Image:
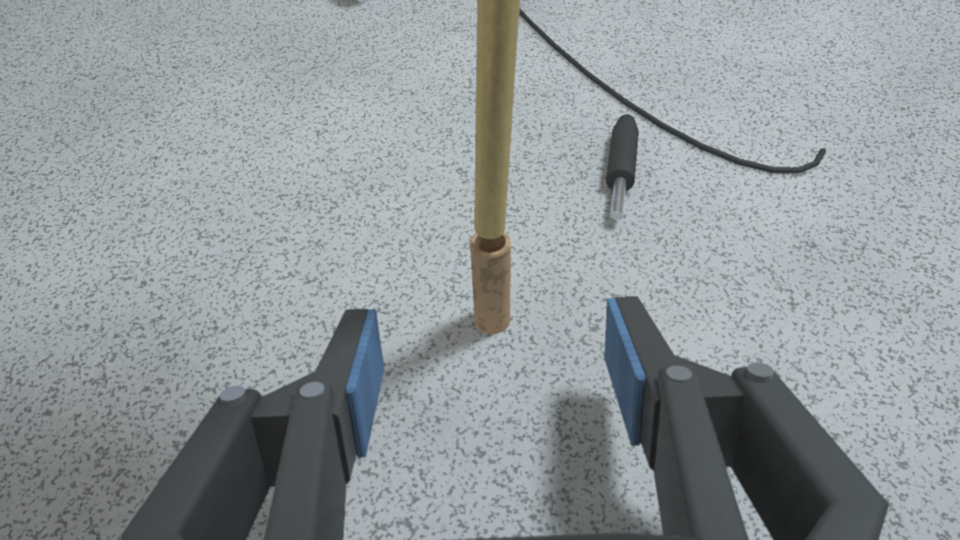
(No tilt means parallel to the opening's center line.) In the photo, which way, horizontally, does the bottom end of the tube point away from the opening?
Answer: Left
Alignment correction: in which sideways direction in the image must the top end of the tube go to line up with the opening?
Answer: Left
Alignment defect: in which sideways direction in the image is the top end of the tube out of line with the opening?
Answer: Right
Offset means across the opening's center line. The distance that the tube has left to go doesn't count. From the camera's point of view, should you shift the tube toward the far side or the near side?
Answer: The far side
